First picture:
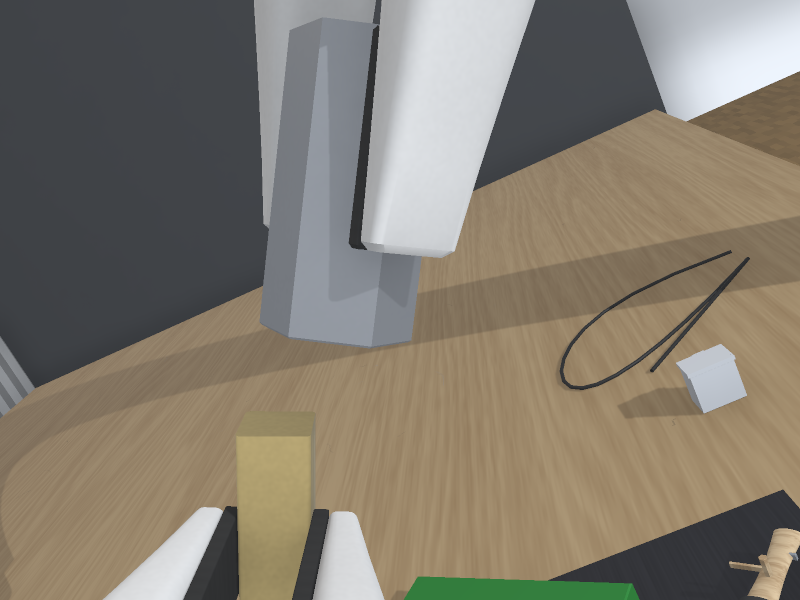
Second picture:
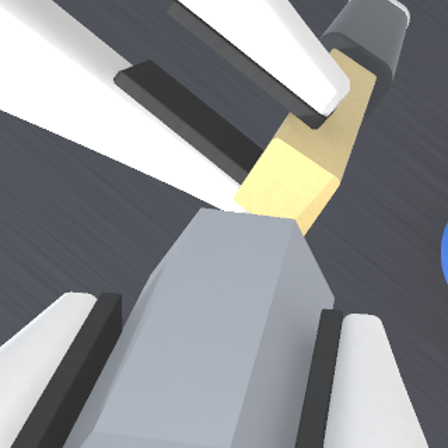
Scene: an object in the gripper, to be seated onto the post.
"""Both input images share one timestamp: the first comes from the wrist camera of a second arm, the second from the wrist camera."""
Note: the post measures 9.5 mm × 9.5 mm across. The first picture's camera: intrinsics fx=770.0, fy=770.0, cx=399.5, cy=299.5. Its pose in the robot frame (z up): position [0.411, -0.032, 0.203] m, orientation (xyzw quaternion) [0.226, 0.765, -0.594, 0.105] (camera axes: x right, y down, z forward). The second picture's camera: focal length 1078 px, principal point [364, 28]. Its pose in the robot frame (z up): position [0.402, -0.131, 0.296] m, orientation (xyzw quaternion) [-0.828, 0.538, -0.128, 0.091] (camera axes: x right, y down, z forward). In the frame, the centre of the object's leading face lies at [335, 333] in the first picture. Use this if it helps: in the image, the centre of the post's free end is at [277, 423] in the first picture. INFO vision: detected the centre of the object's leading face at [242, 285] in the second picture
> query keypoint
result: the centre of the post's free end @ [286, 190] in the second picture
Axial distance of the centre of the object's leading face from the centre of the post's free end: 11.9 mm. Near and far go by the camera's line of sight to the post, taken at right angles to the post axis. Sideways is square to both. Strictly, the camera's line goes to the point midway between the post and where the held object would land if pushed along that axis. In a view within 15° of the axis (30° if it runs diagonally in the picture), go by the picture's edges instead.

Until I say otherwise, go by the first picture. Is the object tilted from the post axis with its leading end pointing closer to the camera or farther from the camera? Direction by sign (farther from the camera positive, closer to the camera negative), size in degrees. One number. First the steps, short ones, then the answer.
If it were straight, the object would be seen about 76° from end-on
It's seen about 81° from end-on
Its back end leans 81 - 76 = 5° farther from the camera, so its leading end points closer to the camera
Final answer: -5

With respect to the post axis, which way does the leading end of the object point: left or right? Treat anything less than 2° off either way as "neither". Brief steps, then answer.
Leading end at [335, 333]
30 mm back along its center line: [361, 101]
If it were straight, that would be at [336, 97]
The difference has a component of 26.6 px right
At about 7.99 px/mm, that's 26.6 / 7.99 = 3.3 mm
Its back end leans asin(3.3 / 30) = 6° that way, so its leading end points left
Final answer: Left

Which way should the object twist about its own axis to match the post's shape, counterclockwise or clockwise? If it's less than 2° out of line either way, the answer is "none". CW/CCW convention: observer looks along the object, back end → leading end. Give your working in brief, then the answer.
Across its leading end, its midline runs from [282, 322] to [392, 345]
Matched to the post, that would run from [268, 325] to [400, 340]
So it's rolled about 32° clockwise
Final answer: Counterclockwise

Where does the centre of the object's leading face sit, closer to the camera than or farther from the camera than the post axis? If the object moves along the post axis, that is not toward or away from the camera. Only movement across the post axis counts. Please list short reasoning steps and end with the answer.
The first picture: leading end at [335, 333], post at [277, 423]
The second picture: leading end at [242, 285], post at [286, 190]
Let g be the gap along the axis, d the offset away from the first picture's camera, and s the offset to the right in the first picture
s ≈ 7.6 mm
In the first picture it looks 11.4 mm out along the axis: 0.94 g + 0.34 d - 0.01 s = 11.4
In the second picture it looks 0.4 mm across the axis (right is positive): 1.0 d - 0.05 s = 0.4
Solving: g = 11.9 mm, d = 0.8 mm
Final answer: Farther
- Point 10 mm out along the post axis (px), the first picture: [276, 349]
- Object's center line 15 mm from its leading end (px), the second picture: [215, 364]
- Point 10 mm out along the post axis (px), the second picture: [273, 217]
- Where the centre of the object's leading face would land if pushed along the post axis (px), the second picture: [261, 247]
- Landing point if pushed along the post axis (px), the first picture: [334, 420]
